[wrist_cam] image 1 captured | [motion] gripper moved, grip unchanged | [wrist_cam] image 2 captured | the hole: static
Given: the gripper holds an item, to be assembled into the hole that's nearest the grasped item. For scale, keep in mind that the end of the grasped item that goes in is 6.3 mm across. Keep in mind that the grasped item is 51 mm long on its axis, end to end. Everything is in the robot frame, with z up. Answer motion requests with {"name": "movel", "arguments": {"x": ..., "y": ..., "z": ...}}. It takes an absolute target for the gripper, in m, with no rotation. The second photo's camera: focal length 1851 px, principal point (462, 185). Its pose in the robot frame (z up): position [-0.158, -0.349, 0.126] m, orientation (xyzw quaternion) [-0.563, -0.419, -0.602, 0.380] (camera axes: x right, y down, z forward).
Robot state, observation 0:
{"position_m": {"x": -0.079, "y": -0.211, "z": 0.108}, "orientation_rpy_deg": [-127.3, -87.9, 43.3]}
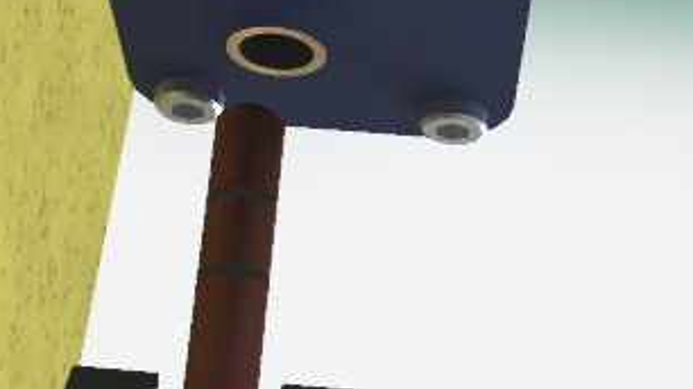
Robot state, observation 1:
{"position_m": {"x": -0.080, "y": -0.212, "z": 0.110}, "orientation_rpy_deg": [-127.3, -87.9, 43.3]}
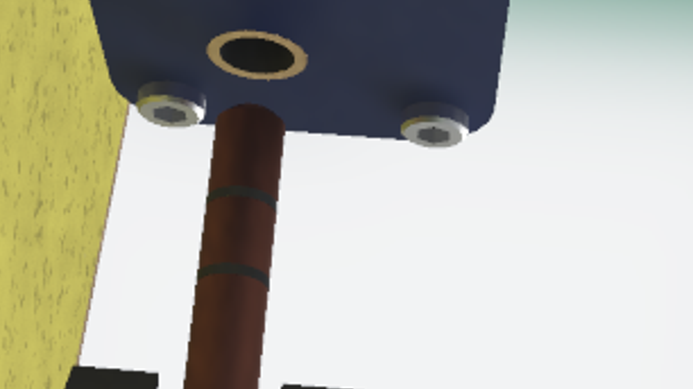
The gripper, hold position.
{"name": "movel", "arguments": {"x": -0.080, "y": -0.212, "z": 0.110}}
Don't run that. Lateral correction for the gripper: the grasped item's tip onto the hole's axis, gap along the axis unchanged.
{"name": "movel", "arguments": {"x": -0.084, "y": -0.216, "z": 0.110}}
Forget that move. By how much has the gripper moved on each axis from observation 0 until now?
{"x": -0.001, "y": -0.001, "z": 0.002}
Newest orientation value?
[-127.3, -87.9, 43.3]
